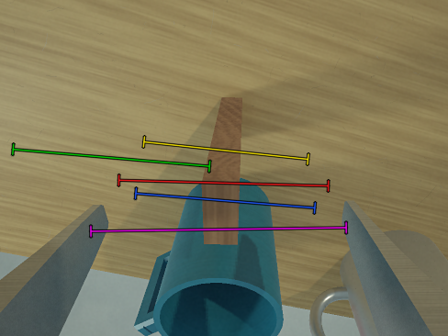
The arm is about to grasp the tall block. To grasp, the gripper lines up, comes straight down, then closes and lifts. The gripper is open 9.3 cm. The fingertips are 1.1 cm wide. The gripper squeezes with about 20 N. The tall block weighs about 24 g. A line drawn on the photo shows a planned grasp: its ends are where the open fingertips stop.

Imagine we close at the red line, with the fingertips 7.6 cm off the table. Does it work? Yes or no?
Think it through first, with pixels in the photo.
Open fingertips: (118, 180) and (328, 185)
Way in: clear.
The fingers overlap it by 2.0 cm from their tips.
Width at the pads: 1.3 cm
Once gripped, the pads press on it head-on.
Weight: about 24 g
Center of mass: (227, 153), 0.1 cm horizontally from the middle of where it's gripped
The pads can hold that.
Answer: Yes
